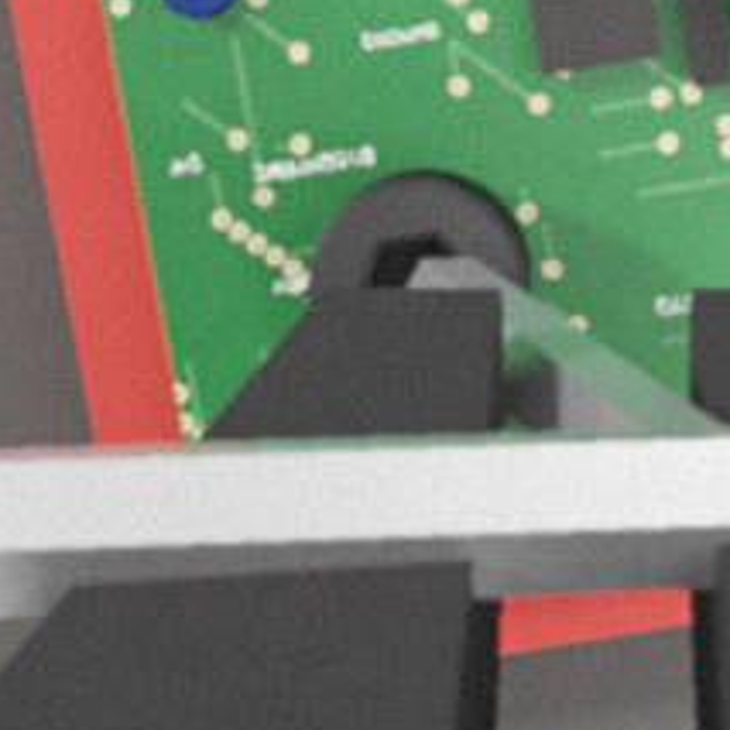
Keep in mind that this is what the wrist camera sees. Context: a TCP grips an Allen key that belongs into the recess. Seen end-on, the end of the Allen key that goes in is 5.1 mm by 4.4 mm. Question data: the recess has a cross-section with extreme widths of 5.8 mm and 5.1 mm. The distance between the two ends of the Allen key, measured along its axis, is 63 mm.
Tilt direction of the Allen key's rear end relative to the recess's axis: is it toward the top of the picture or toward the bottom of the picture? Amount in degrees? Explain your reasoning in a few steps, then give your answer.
Tip at [447, 300]
50 mm back along its center line: [629, 454]
If it were straight, that would be at [367, 500]
The difference has a component of 41.2 px toward the top of the picture
At about 29.26 px/mm, that's 41.2 / 29.26 = 1.4 mm
Its rear end leans asin(1.4 / 50) = 2° that way, so its tip points toward the bottom of the picture
Answer: up, 2°
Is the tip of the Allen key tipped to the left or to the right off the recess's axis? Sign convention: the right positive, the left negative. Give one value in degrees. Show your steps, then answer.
Tip at [447, 300]
50 mm back along its center line: [629, 454]
If it were straight, that would be at [367, 500]
The difference has a component of 260.9 px to the right
At about 29.73 px/mm, that's 260.9 / 29.73 = 8.8 mm
Its rear end leans asin(8.8 / 50) = 10° that way, so its tip points to the left
Answer: -10
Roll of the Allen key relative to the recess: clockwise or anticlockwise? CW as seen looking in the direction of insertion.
clockwise
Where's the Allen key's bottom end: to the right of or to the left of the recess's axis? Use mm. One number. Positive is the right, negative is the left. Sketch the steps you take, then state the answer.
Tip at [447, 300], recess at [417, 290]
Gap along the axis ≈ 1.6 mm
Pushed straight in, it lands at [449, 296]
Its miss has a component of 31.8 px to the right
Scale that way ≈ 19.2 px/mm
Offset = 31.8 / 19.2 = 1.7 mm
Answer: 1.7
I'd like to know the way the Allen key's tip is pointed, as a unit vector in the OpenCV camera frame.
[-0.18, -0.08, 0.98]
